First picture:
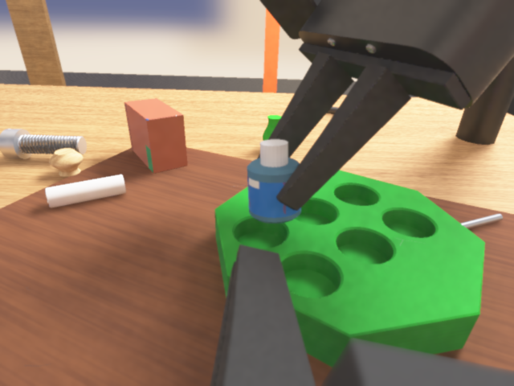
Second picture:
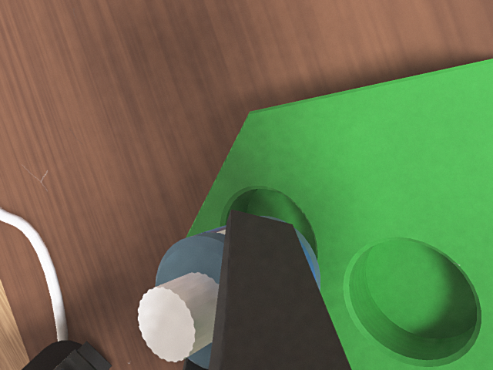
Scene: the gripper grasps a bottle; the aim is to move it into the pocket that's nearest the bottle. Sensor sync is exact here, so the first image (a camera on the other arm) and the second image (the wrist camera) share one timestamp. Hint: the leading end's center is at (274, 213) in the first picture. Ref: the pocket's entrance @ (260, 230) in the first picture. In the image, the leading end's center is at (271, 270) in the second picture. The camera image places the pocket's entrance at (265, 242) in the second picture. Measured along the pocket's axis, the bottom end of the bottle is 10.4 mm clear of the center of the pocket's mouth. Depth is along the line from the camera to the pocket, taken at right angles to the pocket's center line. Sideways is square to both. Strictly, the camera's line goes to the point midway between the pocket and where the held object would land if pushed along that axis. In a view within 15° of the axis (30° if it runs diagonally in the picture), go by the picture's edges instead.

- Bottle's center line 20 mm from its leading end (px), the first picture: (274, 182)
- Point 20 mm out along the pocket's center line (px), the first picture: (261, 202)
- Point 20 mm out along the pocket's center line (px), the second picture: (225, 265)
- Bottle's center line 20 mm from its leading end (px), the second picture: (231, 291)
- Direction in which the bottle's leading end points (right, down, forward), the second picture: [0.55, -0.10, 0.83]
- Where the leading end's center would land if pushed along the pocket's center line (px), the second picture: (290, 257)
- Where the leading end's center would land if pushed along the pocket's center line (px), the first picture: (274, 227)
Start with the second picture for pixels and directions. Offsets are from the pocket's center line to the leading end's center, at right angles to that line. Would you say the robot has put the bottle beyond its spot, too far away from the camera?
No
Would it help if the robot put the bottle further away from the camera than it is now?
Yes
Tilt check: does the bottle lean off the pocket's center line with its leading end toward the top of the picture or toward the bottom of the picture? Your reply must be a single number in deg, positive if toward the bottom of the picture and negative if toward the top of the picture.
4
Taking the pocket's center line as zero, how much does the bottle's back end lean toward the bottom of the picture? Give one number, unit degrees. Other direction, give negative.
-4
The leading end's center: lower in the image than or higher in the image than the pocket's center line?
Lower
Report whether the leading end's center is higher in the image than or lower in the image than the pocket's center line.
Lower
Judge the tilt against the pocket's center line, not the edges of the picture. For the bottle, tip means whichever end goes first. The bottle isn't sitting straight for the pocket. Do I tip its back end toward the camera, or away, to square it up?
Away
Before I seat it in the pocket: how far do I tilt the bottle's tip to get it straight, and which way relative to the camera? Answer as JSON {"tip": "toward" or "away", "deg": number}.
{"tip": "toward", "deg": 7}
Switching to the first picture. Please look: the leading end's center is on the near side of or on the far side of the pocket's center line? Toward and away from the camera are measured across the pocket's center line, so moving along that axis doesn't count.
Far side
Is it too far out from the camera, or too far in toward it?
Too far out from the camera, 4.3 mm.
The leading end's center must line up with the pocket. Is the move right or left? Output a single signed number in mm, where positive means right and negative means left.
-8.2
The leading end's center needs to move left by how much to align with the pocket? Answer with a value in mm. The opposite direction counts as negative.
8.2
